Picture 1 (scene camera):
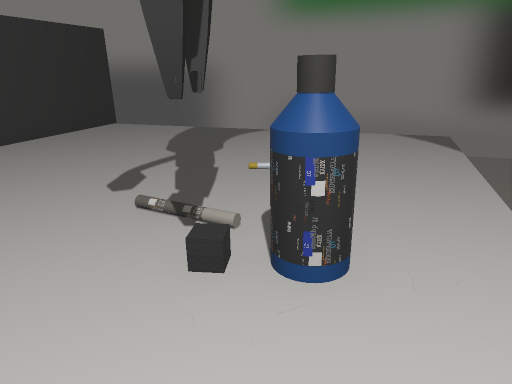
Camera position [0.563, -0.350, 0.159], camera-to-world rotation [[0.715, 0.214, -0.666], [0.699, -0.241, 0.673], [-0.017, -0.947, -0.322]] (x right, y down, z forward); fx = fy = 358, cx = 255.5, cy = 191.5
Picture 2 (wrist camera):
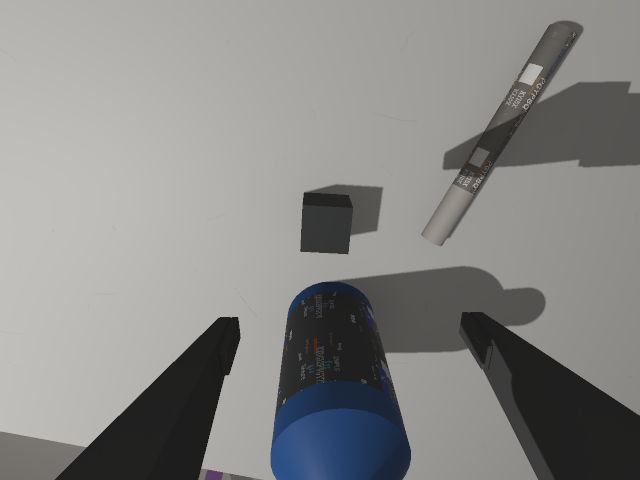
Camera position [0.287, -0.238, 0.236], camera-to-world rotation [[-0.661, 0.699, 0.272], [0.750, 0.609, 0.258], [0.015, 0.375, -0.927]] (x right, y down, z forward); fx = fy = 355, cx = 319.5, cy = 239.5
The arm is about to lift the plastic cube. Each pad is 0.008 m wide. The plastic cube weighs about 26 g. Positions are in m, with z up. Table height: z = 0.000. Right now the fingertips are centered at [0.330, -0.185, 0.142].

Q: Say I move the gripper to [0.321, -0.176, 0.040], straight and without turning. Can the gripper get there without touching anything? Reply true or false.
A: true

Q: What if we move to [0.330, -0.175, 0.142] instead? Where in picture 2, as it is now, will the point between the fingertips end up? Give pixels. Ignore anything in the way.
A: [371, 340]

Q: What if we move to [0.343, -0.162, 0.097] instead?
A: [358, 311]
